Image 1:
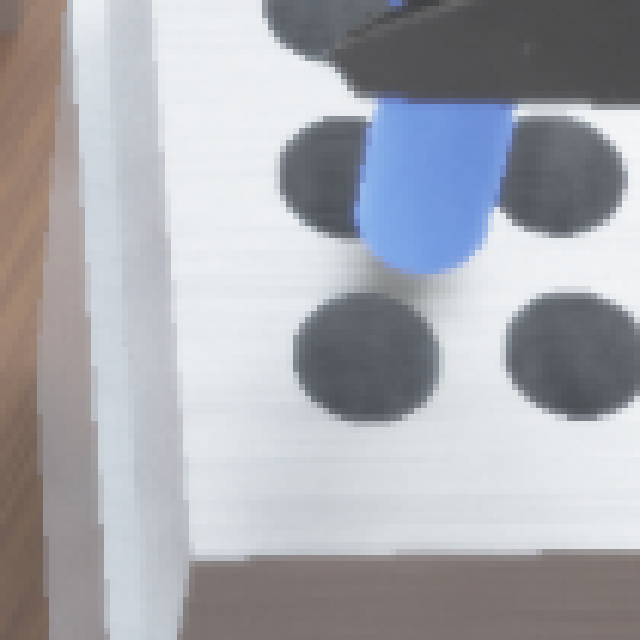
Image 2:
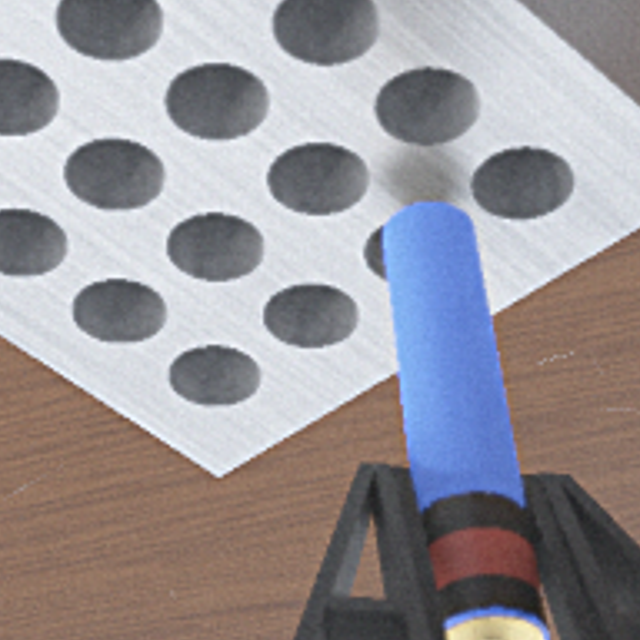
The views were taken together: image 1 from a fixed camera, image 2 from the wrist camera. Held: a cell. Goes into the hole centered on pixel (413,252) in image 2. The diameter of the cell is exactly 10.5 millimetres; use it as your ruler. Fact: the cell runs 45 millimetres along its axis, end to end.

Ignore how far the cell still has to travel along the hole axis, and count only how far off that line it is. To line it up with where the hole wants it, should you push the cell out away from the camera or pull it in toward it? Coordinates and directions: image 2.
Push out
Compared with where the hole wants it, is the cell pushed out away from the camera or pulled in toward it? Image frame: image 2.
Pulled in
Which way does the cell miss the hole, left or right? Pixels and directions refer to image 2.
right
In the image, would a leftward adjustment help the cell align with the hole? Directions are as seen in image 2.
Yes
